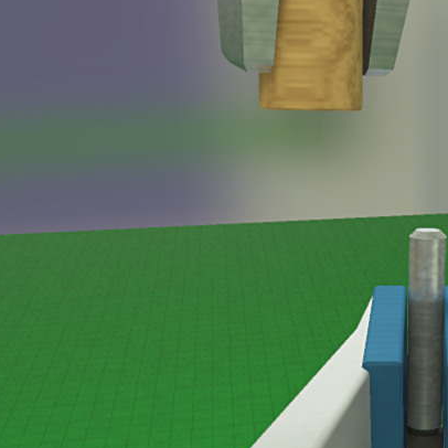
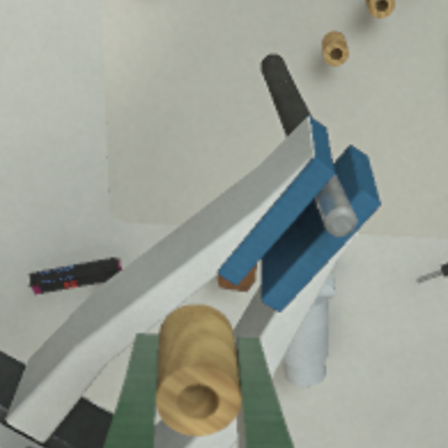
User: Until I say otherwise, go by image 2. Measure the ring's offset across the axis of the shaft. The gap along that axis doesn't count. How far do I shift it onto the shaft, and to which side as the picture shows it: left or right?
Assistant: 33.2 mm to the right
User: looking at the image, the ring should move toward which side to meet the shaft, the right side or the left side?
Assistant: the right side
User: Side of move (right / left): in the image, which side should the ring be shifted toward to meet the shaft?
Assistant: Right
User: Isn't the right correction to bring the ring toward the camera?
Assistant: Yes
